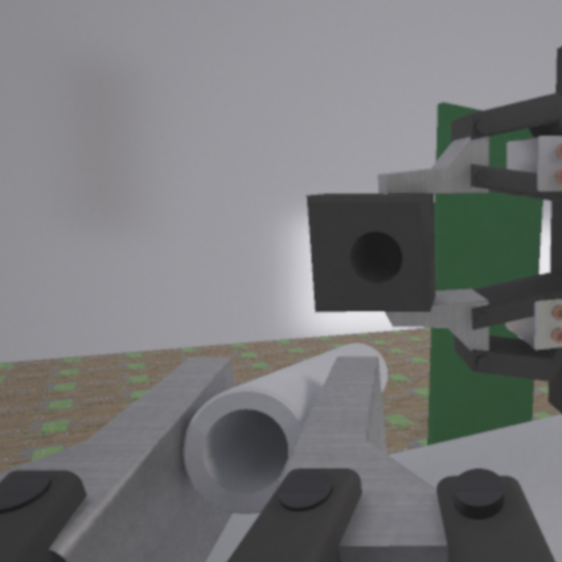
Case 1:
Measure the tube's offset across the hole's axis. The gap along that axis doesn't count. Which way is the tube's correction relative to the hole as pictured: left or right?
Left
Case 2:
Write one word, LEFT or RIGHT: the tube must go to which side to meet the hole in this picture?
LEFT
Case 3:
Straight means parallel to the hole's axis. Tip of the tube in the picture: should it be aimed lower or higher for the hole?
higher
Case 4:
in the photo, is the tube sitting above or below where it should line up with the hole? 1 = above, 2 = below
2
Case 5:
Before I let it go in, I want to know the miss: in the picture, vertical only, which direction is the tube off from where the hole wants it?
Down
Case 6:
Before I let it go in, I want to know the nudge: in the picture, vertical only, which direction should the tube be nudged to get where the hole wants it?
Up
